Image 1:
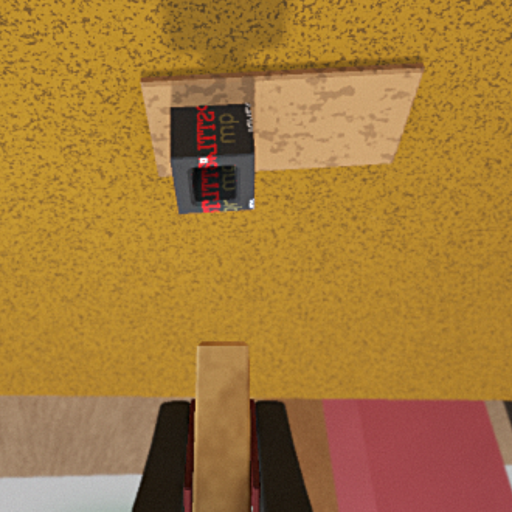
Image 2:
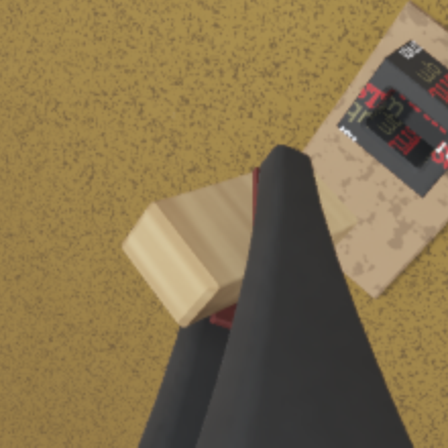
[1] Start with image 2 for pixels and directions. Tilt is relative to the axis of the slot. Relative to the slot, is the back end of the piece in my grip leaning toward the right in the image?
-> No

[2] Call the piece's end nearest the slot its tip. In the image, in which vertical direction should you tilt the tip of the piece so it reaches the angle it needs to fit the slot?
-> Up

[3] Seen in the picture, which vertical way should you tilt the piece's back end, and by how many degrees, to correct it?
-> Down, 9°

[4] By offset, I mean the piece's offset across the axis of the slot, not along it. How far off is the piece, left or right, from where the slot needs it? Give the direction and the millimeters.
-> 0.8 mm left
